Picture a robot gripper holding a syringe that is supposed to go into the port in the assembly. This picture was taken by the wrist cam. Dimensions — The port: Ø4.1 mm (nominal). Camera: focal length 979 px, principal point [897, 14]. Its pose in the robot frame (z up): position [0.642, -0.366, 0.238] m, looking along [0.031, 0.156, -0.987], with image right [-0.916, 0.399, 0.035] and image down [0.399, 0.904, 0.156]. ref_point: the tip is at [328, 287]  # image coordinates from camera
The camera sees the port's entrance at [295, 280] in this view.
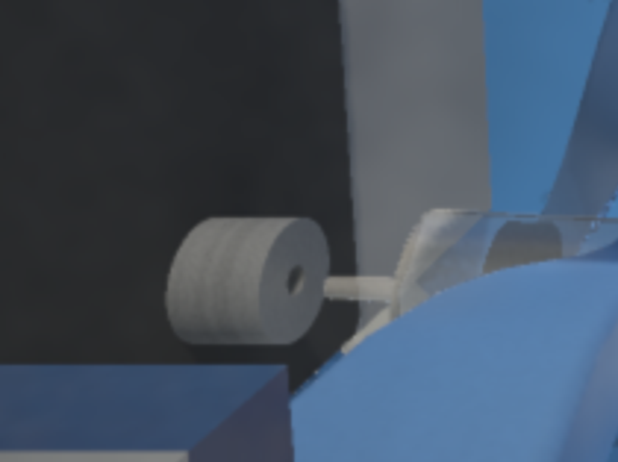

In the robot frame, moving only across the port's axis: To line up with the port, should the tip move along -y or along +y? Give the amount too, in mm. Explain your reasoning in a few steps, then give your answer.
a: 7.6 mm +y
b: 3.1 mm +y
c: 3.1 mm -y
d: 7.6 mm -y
Move down in the image ≈ -0.9 mm, along [0.38, 0.83, 0.41]
Move farther from the camera ≈ -6.2 mm, along [0.17, 0.38, -0.91]
y: -0.9 × 0.83 + -6.2 × 0.38 = -3.1 mm
=> c
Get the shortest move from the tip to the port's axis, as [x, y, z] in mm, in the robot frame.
[-1.4, -3.1, 5.2]
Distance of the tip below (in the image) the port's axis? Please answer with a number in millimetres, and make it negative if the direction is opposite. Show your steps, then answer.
Tip at [328, 287], port at [295, 280]
Gap along the axis ≈ 1.4 mm
Pushed straight in, it lands at [318, 287]
Its miss has a component of 6.9 px down in the image
Scale that way ≈ 7.45 px/mm
Offset = 6.9 / 7.45 = 0.9 mm
=> 0.9
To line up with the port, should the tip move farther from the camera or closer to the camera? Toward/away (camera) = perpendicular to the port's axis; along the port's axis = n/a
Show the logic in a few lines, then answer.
Tip at [328, 287], port at [295, 280]
Gap along the axis ≈ 1.4 mm
Pushed straight in, it lands at [318, 287]
Its miss has a component of 23.6 px farther from the camera
Scale that way ≈ 3.83 px/mm
Offset = 23.6 / 3.83 = 6.2 mm
=> Closer
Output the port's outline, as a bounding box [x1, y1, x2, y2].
[287, 264, 304, 295]
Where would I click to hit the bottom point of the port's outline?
[293, 295]
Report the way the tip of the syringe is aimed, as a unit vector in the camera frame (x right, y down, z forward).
[-1.00, -0.07, -0.07]
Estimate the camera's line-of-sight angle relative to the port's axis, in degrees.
62 degrees
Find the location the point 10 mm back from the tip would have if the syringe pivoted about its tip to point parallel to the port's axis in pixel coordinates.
[398, 287]
